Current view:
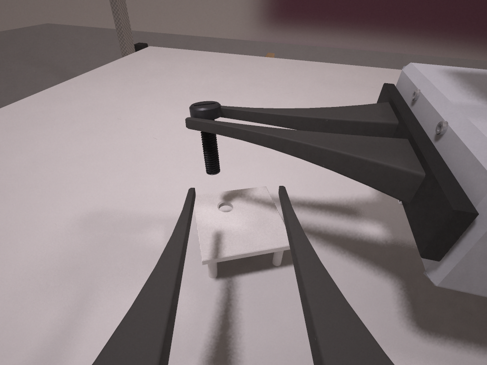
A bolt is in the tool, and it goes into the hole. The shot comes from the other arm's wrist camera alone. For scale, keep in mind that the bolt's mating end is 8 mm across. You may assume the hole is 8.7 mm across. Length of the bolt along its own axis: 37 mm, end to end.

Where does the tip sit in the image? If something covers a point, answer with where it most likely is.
x=213, y=171
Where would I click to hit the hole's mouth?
x=226, y=206
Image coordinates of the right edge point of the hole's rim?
x=233, y=206
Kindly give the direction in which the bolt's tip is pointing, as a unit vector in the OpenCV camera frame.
[0.06, 0.86, 0.51]
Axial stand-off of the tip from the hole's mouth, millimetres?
24.0 mm
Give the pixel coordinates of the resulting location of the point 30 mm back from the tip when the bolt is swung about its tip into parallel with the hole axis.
x=211, y=121
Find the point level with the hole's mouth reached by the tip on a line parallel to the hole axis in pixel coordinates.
x=214, y=204
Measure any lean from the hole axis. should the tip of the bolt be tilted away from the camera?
yes
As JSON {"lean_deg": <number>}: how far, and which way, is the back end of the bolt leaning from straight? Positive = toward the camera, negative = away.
{"lean_deg": -8}
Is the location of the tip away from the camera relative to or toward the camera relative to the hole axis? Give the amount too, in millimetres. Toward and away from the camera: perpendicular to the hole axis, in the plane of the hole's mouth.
away, 2.1 mm
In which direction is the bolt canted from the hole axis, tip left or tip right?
right
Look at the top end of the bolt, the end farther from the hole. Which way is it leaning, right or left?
Left
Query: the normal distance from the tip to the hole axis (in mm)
7.3 mm
